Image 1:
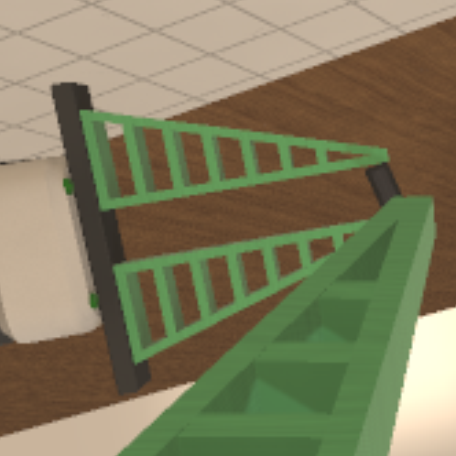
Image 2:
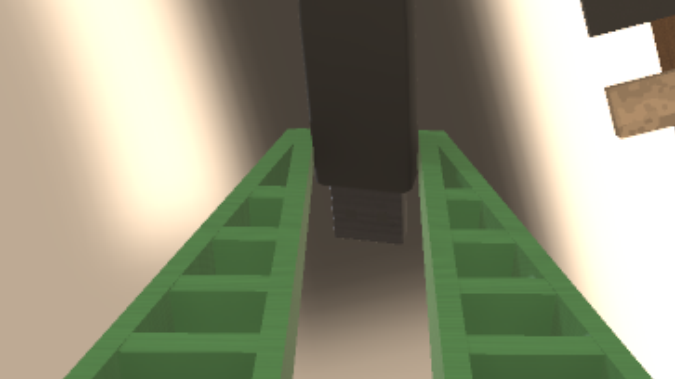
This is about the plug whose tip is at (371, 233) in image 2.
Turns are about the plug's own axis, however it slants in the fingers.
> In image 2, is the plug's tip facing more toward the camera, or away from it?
away
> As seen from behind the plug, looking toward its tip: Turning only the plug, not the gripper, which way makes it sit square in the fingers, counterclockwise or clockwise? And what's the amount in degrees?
counterclockwise, 13°
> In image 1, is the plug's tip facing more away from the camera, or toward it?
toward
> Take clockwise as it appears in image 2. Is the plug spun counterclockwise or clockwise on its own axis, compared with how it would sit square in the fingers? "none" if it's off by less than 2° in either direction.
clockwise
